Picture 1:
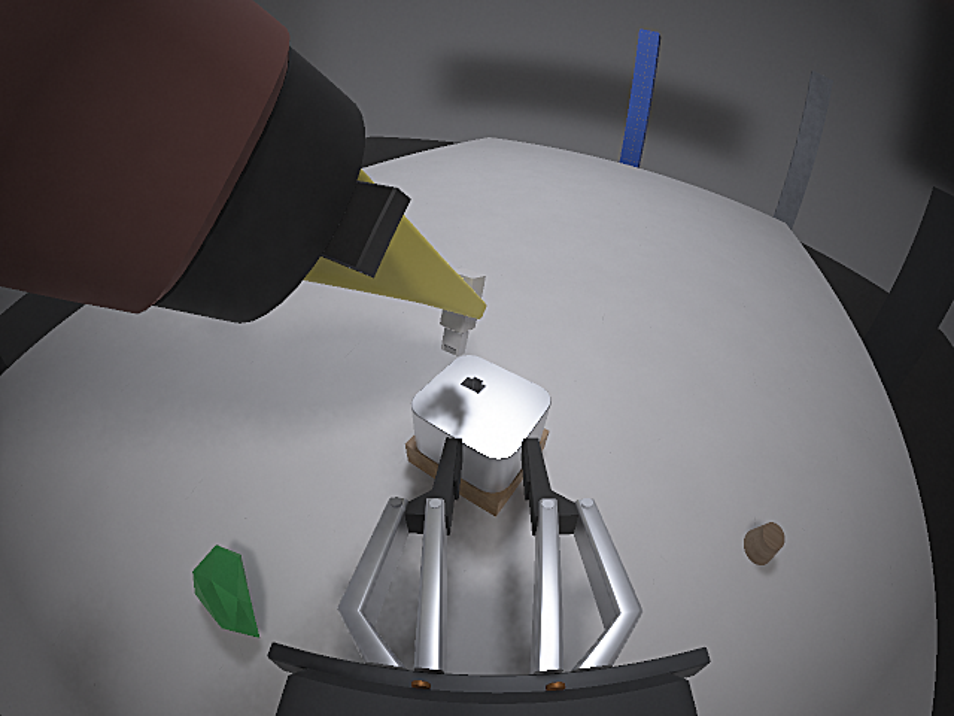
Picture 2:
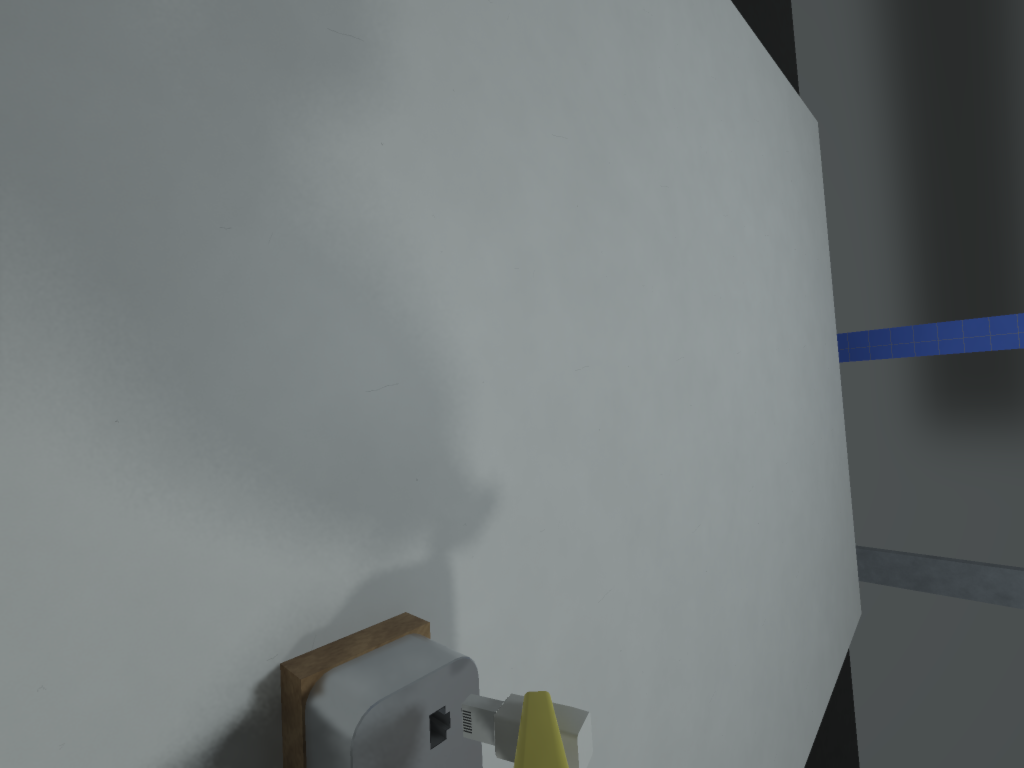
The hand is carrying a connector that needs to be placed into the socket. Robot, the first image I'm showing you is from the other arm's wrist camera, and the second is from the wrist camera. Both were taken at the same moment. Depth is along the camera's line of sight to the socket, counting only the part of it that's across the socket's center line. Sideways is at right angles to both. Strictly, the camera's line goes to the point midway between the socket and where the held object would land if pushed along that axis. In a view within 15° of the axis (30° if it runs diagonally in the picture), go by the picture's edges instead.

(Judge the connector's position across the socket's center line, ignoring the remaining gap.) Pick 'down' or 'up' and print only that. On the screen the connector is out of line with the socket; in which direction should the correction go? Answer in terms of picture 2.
down
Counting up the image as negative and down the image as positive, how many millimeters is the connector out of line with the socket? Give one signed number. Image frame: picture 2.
-8.2 mm
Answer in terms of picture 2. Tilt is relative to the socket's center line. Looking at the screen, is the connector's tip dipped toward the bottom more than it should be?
Yes
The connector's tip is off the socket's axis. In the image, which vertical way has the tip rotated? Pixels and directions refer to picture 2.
Down
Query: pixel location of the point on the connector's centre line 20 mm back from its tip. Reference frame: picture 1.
(459, 318)
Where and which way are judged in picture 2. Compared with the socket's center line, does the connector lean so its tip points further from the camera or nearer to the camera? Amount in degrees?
11.8 degrees nearer
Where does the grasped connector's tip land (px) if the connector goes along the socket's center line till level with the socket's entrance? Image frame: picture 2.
(432, 694)
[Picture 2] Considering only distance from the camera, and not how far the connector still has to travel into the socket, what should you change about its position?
Move it farther from the camera
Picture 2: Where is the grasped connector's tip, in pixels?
(466, 714)
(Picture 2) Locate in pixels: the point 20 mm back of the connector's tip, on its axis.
(516, 727)
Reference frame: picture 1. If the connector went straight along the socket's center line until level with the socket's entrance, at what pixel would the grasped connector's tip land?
(452, 377)
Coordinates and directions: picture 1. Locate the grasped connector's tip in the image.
(452, 351)
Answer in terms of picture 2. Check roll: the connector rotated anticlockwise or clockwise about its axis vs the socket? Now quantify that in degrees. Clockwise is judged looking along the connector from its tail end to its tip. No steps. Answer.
0.4 degrees anticlockwise
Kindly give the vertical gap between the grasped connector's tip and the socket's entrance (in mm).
19.9
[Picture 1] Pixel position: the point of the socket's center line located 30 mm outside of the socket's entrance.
(475, 344)
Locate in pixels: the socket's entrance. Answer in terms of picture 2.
(438, 727)
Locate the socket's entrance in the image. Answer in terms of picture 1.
(473, 385)
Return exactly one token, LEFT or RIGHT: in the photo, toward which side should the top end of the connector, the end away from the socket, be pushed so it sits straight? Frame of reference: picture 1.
LEFT
